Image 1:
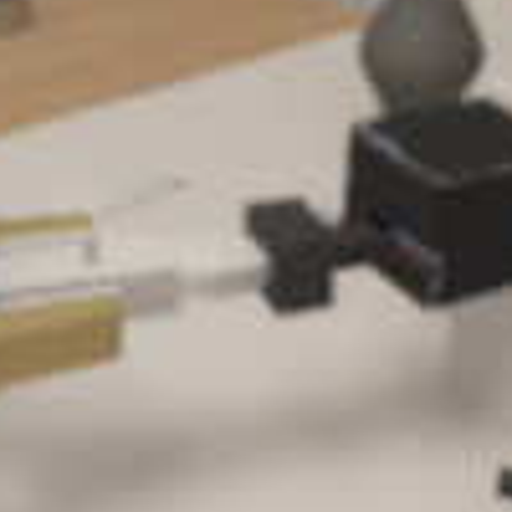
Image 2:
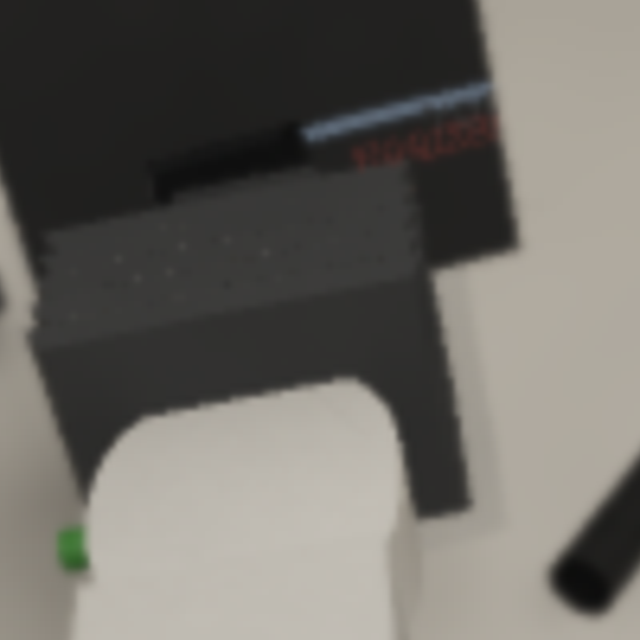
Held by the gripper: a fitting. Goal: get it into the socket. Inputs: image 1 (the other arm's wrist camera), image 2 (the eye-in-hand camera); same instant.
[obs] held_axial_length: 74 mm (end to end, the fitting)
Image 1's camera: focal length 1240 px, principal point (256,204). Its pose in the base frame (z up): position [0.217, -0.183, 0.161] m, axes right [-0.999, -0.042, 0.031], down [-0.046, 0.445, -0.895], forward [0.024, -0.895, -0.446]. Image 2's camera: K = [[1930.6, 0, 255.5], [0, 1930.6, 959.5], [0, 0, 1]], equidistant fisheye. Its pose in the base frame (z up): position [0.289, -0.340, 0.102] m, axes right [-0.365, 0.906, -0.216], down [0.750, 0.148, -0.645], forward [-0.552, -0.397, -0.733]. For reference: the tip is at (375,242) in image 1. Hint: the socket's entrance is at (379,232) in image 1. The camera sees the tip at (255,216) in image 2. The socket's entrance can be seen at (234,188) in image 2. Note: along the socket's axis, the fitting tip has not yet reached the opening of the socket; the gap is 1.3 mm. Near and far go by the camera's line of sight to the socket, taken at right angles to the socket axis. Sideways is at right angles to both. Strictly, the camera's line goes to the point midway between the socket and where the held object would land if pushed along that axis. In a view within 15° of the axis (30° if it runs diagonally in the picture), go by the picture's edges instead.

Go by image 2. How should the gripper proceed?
Tilt the fitting's back end 10° to the right, pivoting on its tip. Move the fitting 0.5 mm to the left and 1.6 mm toward the viewer. Then push it straight in.
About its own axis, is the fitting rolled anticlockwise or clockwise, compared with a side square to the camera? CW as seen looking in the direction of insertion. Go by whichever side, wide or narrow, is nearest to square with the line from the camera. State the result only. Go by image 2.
Anticlockwise
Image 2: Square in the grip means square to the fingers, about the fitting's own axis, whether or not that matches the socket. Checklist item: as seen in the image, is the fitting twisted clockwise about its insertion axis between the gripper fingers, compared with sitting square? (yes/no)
No
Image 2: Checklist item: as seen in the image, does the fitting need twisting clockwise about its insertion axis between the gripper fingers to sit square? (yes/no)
Yes
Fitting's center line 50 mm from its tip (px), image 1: (113,280)
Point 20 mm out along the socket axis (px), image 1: (287,255)
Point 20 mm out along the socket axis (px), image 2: (301,348)
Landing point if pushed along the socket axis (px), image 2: (252,207)
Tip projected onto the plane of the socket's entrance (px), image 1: (381,240)
